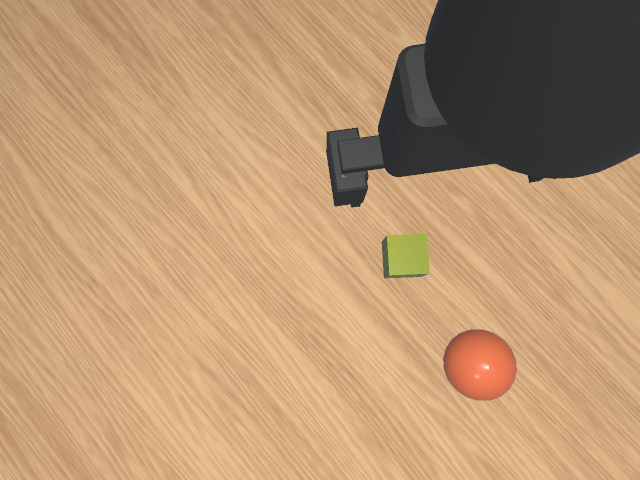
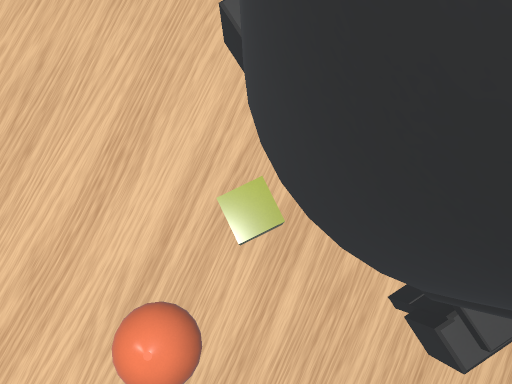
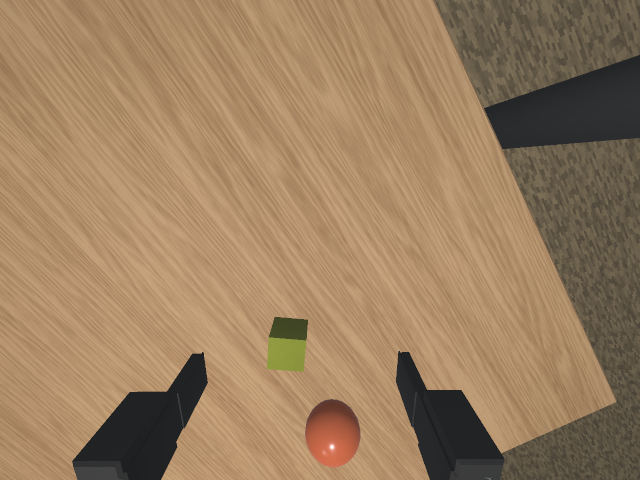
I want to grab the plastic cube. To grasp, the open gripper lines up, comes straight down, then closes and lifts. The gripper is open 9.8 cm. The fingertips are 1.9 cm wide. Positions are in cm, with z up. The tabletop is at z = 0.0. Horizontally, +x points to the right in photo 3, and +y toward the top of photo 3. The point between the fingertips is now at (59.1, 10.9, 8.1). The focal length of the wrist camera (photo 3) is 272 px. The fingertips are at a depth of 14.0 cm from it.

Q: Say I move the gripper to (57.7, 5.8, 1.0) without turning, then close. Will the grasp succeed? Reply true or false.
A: true

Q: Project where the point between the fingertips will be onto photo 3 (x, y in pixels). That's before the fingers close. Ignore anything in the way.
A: (291, 358)

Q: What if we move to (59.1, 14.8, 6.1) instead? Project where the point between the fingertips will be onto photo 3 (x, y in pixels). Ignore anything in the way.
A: (302, 282)

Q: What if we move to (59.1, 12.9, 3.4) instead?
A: (305, 292)
